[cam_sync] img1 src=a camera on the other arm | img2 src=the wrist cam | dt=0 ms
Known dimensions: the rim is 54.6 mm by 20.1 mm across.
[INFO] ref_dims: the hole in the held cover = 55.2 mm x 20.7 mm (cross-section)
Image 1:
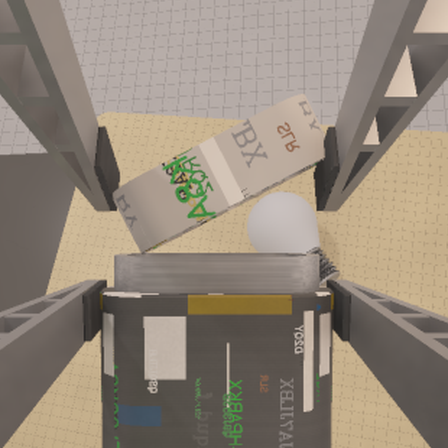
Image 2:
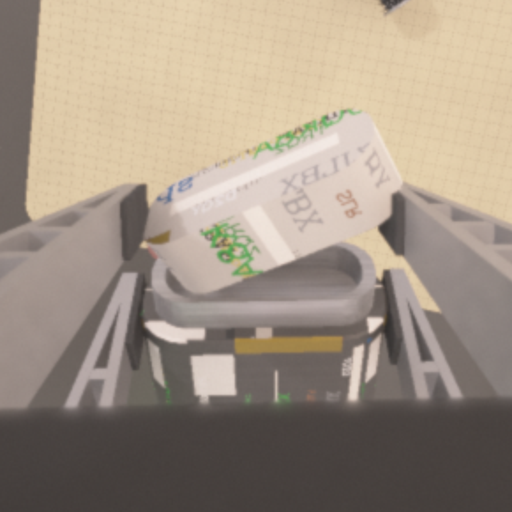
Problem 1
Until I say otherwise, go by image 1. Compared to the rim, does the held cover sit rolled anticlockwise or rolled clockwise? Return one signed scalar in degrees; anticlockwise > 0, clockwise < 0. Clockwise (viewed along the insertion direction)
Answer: 0
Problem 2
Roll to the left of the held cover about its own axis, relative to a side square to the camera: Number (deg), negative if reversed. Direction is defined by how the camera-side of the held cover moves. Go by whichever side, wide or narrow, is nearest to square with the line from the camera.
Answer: -3
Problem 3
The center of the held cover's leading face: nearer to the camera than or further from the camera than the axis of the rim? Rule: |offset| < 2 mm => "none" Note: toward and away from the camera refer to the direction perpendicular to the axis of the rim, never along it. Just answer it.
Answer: none
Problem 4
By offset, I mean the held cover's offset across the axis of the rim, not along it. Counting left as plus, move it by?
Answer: 5 mm
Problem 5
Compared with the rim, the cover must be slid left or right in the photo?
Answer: Left
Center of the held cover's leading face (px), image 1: (237, 205)
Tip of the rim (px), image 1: (216, 254)
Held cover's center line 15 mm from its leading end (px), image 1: (211, 155)
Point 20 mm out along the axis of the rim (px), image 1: (216, 179)
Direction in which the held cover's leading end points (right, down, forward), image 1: [0.46, 0.89, 0.05]
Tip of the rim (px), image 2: (264, 270)
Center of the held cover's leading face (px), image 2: (287, 228)
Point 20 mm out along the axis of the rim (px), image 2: (263, 206)
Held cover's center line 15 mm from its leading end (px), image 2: (256, 182)
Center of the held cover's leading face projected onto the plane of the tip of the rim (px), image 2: (286, 269)
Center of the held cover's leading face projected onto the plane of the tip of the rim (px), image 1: (237, 254)
